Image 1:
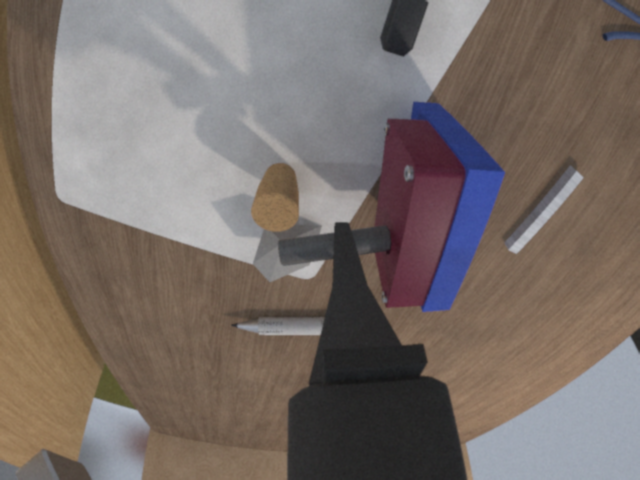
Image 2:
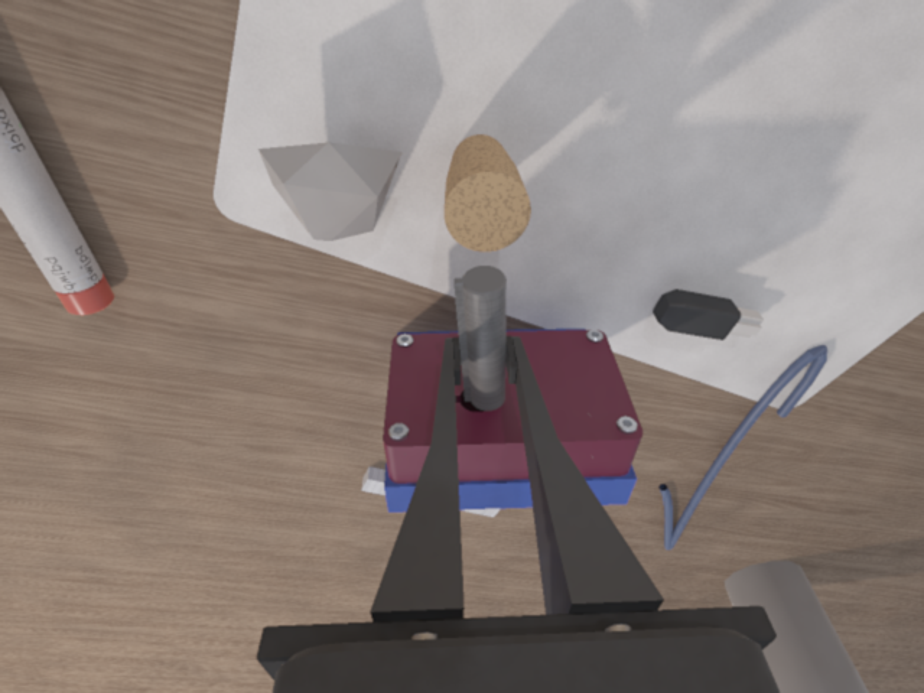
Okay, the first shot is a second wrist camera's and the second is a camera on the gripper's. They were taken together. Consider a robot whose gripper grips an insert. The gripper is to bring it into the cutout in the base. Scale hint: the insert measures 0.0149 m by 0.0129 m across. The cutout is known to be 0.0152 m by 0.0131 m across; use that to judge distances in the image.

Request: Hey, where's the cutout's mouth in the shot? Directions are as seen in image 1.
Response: (388, 242)
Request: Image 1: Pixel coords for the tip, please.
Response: (387, 237)
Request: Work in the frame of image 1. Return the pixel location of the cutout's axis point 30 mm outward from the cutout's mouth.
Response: (332, 243)
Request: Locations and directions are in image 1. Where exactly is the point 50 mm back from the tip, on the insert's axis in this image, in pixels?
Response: (293, 250)
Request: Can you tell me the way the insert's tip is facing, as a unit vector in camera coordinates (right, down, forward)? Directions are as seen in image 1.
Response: [0.99, -0.14, 0.08]
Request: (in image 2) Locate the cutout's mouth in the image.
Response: (476, 398)
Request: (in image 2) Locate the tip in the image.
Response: (487, 397)
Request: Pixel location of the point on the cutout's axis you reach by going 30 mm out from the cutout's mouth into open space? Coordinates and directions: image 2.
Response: (478, 337)
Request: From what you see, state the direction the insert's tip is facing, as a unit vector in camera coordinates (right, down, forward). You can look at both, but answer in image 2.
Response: [0.06, 0.66, 0.75]
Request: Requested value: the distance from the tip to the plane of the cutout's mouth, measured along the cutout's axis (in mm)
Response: 0.9 mm
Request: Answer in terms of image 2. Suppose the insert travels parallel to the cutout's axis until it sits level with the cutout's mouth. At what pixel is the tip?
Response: (487, 398)
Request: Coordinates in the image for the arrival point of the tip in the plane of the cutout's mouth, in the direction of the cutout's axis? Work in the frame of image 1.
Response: (389, 237)
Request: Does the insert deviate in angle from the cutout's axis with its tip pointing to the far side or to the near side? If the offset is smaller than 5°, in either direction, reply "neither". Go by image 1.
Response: neither
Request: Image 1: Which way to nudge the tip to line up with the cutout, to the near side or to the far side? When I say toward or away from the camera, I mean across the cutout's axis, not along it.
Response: Far side
